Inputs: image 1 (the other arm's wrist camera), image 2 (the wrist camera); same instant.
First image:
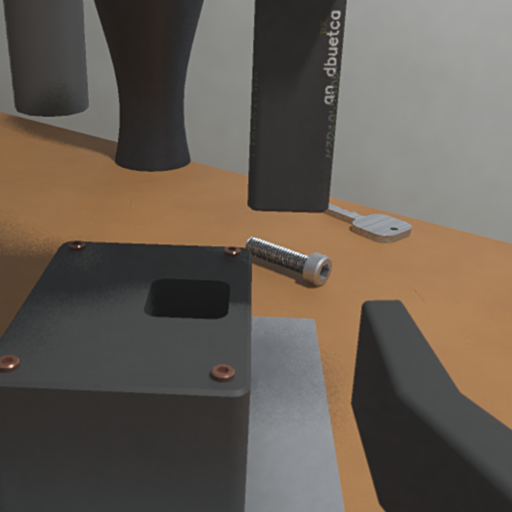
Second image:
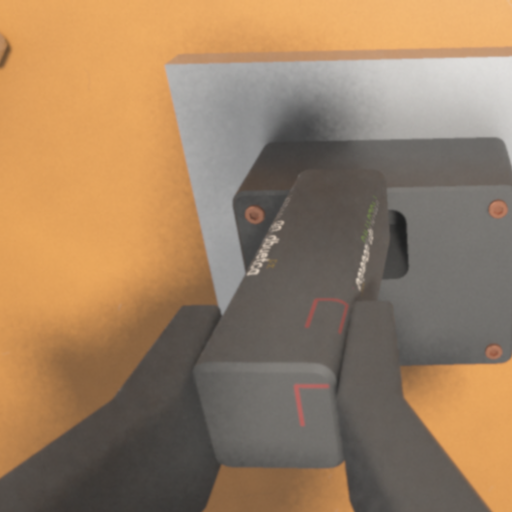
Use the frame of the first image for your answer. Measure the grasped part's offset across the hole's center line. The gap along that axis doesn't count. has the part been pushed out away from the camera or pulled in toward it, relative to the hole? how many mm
pushed out away from the camera, 1 mm
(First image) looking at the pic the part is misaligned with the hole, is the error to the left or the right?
to the right
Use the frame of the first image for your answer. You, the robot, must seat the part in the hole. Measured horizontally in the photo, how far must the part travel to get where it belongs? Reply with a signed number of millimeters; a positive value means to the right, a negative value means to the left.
-22 mm
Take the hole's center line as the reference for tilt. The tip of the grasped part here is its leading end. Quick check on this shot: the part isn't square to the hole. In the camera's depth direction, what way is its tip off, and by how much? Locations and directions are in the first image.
Toward the camera, 3°
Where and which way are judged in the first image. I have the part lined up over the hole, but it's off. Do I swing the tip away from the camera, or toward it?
Away from the camera.
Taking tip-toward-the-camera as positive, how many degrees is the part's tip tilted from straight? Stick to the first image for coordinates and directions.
3 degrees
